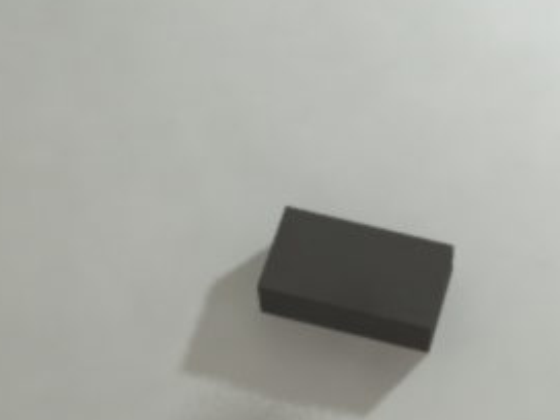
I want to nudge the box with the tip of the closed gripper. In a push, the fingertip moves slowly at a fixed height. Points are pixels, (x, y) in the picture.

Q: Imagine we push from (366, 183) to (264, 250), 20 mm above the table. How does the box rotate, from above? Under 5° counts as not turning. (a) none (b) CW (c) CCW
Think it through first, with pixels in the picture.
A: In the picture, it goes mostly left.
The center of mass is at (356, 278). Projected to the push's height, it's at (356, 270).
The push's line passes above the center of mass.
Pushing left, above the center of mass, turns it counterclockwise.
Answer: c
